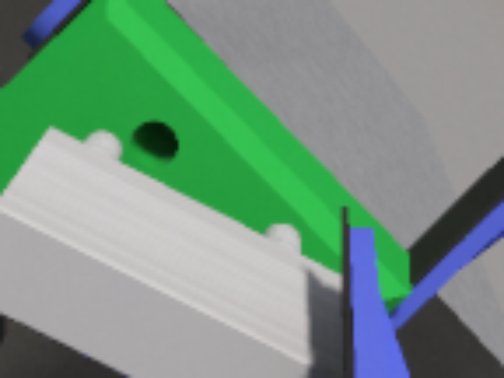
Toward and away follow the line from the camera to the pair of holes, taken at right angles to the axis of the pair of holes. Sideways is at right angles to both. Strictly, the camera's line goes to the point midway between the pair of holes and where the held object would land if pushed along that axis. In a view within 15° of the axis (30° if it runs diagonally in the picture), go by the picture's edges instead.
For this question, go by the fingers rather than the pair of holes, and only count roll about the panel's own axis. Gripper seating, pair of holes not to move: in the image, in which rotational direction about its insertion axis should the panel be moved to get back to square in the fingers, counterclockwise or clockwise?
Counterclockwise
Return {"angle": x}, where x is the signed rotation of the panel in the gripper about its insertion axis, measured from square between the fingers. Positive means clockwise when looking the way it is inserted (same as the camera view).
{"angle": 29}
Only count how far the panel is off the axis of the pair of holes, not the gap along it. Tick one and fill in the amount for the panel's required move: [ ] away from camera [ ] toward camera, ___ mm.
Away from camera, 2 mm
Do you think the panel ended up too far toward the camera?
Yes
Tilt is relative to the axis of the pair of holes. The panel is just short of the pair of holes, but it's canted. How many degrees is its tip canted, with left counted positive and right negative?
+3°
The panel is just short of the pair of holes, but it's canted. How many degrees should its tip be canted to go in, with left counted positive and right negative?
-3°
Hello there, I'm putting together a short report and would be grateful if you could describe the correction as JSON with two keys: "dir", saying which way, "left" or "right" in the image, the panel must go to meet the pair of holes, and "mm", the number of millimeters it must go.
{"dir": "right", "mm": 4}
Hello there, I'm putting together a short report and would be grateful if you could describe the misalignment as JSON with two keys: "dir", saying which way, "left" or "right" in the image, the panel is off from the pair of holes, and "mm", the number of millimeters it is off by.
{"dir": "left", "mm": 4}
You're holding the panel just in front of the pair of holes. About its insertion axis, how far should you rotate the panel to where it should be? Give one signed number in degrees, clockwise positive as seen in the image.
+18°
